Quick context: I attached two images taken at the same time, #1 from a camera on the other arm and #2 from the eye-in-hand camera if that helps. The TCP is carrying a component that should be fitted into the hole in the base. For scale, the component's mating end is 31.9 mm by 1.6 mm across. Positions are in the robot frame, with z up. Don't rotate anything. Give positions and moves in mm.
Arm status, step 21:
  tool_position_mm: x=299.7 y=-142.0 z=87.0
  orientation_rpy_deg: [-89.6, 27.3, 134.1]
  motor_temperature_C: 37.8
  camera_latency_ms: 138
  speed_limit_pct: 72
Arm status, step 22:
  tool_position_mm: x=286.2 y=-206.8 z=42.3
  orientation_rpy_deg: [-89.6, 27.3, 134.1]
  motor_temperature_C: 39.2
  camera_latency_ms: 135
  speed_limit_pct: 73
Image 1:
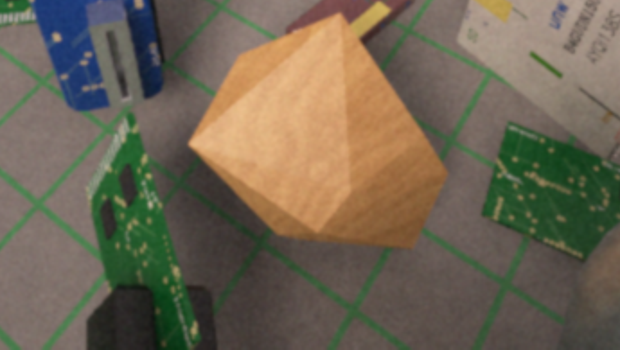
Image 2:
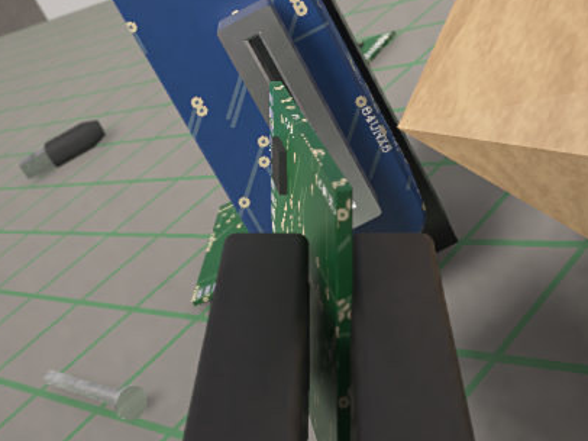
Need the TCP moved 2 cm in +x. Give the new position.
x=306.2 y=-206.8 z=42.3

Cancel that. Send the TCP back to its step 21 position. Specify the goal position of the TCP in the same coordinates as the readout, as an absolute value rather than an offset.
x=299.7 y=-142.0 z=87.0
